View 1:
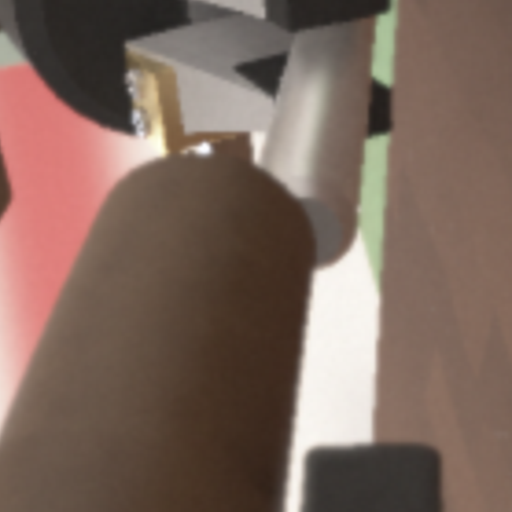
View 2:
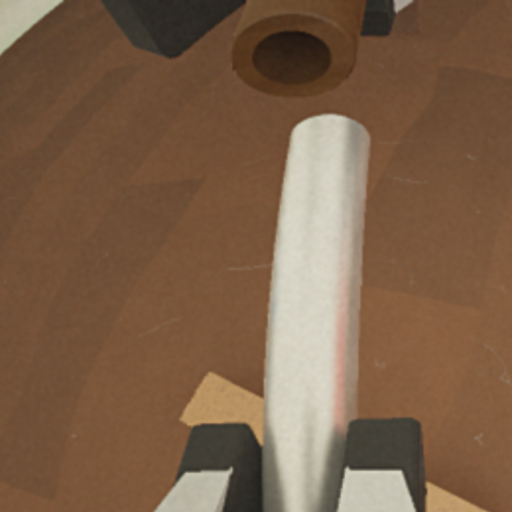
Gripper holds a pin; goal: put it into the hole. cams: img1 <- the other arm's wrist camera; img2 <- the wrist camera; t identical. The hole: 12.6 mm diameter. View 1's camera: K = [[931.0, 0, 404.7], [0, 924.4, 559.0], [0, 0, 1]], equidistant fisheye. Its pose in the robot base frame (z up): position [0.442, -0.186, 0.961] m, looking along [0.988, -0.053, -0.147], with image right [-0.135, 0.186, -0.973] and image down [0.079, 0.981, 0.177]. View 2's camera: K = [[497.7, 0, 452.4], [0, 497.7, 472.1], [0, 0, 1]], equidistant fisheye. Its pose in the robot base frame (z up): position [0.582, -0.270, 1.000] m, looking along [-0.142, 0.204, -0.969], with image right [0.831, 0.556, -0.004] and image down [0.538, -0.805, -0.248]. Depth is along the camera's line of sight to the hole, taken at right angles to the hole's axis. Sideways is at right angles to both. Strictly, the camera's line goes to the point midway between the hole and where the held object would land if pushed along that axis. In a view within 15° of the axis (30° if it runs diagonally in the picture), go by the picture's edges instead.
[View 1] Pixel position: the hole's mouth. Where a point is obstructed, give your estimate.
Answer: (204, 247)
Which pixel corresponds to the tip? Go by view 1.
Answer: (298, 233)
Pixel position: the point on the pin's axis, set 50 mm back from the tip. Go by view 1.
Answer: (331, 60)
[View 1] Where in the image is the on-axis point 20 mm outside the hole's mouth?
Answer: (236, 148)
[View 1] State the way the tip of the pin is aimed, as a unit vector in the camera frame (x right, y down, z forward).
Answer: [0.00, 0.79, -0.62]
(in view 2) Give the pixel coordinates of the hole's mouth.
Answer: (291, 58)
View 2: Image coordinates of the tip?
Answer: (331, 132)
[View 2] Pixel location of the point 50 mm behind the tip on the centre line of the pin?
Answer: (309, 460)
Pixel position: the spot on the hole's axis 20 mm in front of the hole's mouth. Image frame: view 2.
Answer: (271, 151)
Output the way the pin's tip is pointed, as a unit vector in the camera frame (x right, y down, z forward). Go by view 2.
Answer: [-0.01, -1.00, 0.02]
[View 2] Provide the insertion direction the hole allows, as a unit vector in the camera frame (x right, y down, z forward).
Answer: [0.00, -1.00, 0.02]
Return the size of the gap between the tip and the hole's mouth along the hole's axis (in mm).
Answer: 12 mm
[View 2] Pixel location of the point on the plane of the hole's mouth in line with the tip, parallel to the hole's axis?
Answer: (339, 81)
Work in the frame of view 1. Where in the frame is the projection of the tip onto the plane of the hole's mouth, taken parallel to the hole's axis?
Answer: (287, 301)
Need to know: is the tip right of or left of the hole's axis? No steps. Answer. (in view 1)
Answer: right
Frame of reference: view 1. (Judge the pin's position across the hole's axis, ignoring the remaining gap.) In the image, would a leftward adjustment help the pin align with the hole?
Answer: Yes
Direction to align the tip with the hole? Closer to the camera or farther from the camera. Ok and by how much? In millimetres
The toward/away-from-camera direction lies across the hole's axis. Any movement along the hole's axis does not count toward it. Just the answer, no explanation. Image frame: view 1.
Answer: closer, 4 mm
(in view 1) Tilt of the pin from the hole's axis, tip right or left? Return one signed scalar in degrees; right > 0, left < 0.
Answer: 0
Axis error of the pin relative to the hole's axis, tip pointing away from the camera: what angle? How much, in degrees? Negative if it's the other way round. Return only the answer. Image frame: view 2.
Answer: 0
